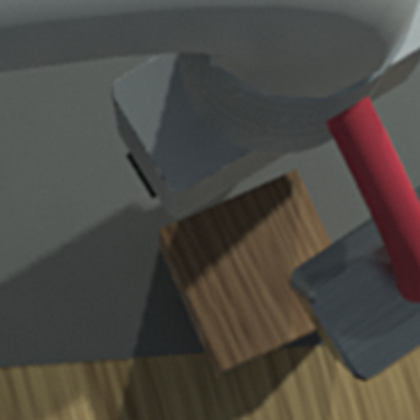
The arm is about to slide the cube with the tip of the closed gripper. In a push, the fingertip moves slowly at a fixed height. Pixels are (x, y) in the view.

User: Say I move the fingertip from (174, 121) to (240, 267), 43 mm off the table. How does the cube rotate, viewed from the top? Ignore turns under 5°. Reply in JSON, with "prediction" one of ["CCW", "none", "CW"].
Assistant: {"prediction": "CCW"}
